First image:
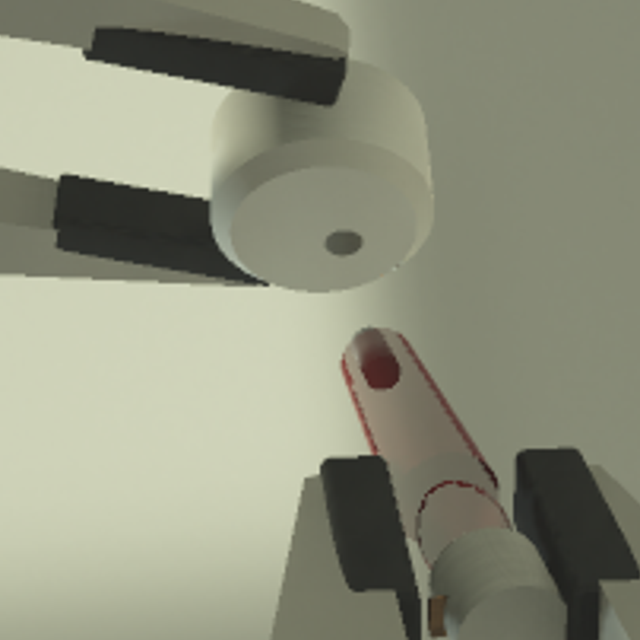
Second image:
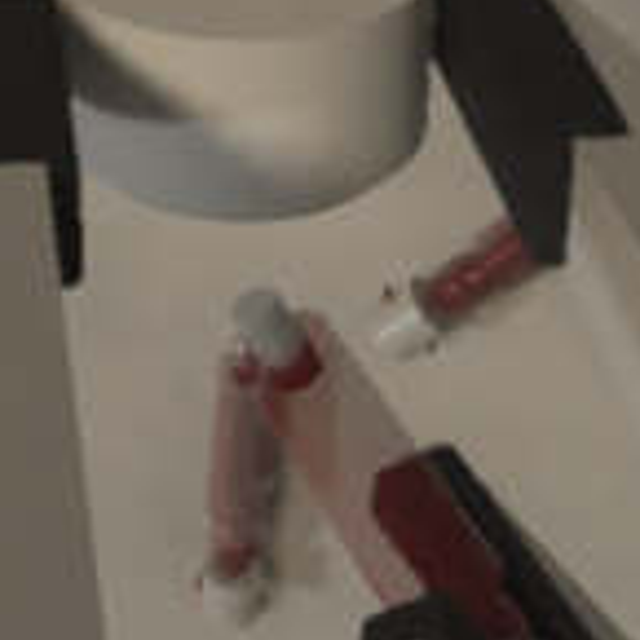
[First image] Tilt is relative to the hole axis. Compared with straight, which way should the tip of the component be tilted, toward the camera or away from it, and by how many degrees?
Toward the camera, 26°

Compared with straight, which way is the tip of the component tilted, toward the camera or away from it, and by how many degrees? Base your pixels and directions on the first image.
Away from the camera, 26°

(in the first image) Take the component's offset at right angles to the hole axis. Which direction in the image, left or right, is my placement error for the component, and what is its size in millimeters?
Right, 2.0 mm

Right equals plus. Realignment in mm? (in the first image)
-2.0 mm

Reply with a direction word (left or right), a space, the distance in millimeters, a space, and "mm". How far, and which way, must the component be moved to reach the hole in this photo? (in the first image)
left 2.0 mm

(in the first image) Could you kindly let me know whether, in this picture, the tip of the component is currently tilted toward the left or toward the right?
The tip is tilted toward the left.

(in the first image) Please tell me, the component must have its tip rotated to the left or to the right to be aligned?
To the right.

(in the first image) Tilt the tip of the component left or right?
Right

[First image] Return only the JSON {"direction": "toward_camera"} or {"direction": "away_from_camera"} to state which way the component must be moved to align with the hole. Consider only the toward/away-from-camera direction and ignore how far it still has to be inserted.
{"direction": "away_from_camera"}
